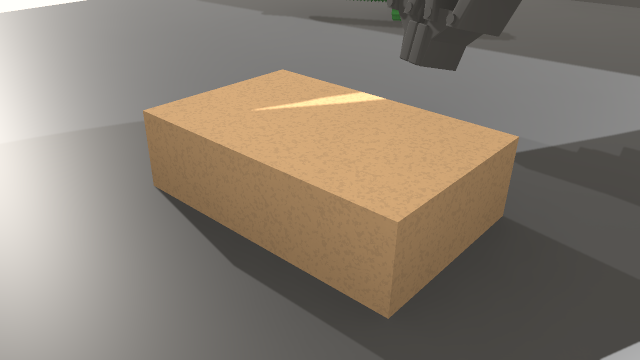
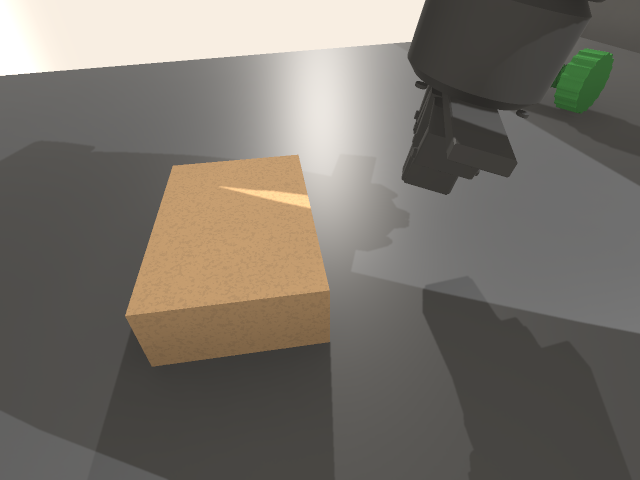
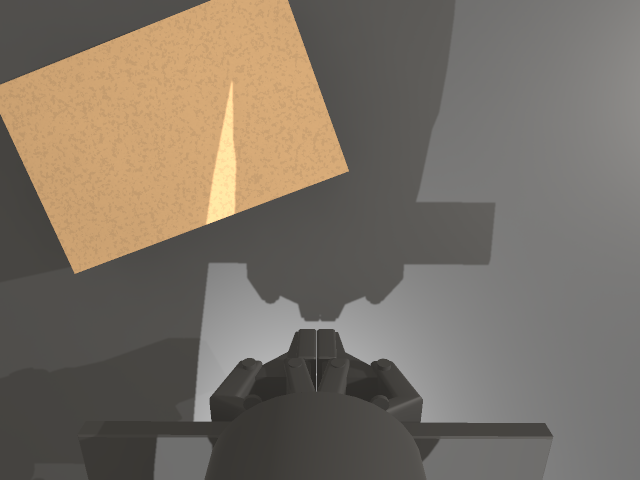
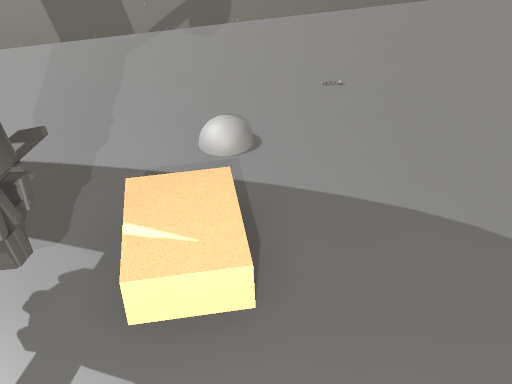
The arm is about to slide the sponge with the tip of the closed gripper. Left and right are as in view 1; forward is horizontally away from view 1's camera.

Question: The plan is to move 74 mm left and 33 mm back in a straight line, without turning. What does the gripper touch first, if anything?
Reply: The sponge
